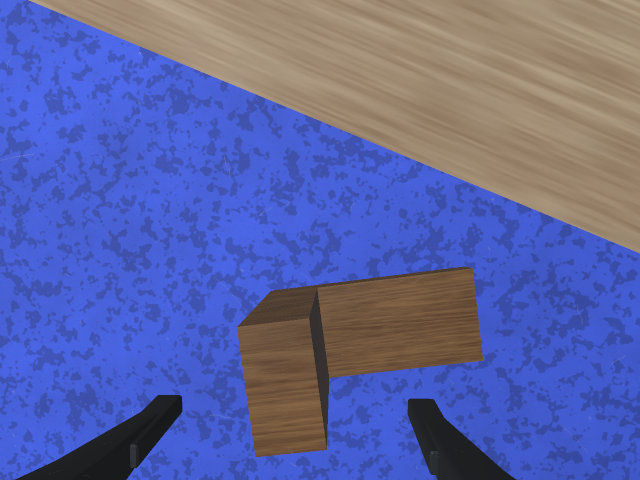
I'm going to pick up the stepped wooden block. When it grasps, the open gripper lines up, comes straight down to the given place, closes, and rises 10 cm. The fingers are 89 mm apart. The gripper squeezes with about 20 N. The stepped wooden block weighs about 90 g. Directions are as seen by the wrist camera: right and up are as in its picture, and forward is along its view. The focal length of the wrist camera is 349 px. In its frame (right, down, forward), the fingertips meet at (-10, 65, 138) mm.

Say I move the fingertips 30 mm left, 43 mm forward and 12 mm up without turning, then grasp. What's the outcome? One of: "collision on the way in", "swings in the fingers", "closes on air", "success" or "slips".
success

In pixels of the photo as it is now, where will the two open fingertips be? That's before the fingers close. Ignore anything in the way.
(156, 341) and (327, 343)

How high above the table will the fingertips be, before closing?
28 mm
